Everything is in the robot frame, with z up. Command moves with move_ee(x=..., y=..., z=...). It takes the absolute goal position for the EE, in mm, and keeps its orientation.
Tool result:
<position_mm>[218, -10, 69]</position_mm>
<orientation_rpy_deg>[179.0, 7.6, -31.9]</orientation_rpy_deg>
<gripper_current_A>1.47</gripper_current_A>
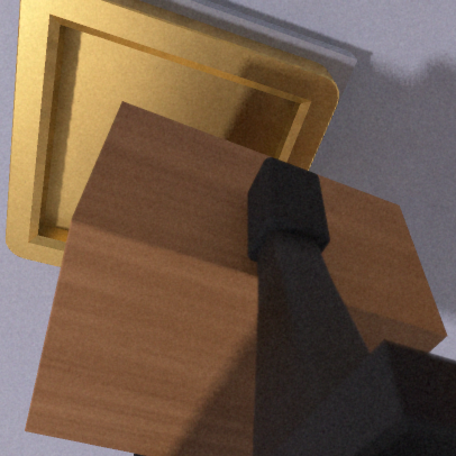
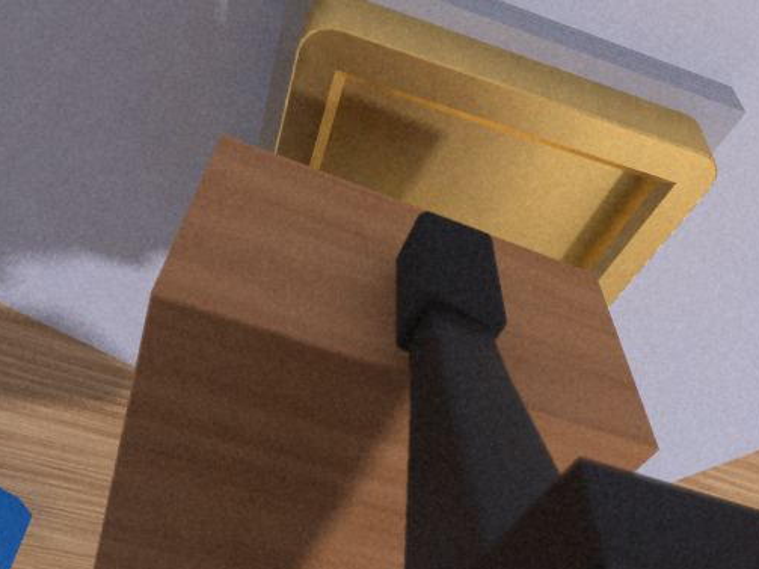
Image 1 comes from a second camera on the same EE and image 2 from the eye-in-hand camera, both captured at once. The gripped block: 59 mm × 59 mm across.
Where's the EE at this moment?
[218, -10, 69]
